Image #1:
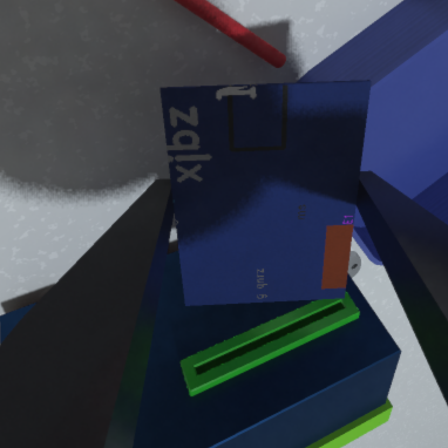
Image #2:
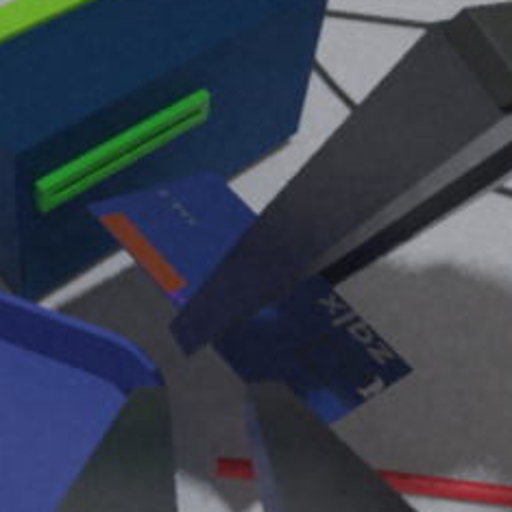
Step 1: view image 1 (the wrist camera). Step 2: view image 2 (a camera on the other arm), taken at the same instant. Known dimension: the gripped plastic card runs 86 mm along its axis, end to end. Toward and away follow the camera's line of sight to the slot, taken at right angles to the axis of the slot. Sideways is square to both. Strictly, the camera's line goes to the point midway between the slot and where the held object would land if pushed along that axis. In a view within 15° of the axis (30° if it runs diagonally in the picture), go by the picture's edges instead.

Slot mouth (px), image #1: (273, 335)
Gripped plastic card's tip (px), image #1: (265, 301)
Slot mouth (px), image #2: (130, 151)
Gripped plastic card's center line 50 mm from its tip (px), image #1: (265, 190)
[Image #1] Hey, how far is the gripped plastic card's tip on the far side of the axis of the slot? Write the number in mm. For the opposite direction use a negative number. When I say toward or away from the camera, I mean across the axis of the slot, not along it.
5.6
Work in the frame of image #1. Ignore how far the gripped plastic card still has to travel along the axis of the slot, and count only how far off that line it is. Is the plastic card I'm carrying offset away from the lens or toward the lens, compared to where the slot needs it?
It's offset away from the lens.
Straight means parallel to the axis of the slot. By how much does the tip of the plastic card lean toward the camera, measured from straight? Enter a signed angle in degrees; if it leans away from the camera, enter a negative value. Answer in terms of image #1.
4°
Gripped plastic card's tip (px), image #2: (153, 187)
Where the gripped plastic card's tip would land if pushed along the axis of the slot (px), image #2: (130, 165)
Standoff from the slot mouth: 10.8 mm
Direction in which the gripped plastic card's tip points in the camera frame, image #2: [-0.63, -0.64, 0.43]
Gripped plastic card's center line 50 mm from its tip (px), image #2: (267, 306)
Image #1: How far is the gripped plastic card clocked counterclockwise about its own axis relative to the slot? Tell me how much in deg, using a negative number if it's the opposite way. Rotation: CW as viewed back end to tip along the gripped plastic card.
-21
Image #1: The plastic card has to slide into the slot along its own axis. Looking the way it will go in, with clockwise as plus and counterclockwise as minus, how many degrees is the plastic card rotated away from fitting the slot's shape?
+21°
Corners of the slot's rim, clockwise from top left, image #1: (195, 366), (340, 300), (344, 306), (197, 374)
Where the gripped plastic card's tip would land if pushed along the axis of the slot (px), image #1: (264, 319)
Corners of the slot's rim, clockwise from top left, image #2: (54, 192), (200, 108), (199, 114), (54, 198)
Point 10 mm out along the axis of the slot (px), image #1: (274, 319)
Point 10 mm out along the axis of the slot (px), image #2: (152, 171)
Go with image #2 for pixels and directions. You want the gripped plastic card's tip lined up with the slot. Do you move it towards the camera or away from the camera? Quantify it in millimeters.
Towards, 5.5 mm
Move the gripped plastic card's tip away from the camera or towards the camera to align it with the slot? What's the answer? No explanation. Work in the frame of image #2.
Towards
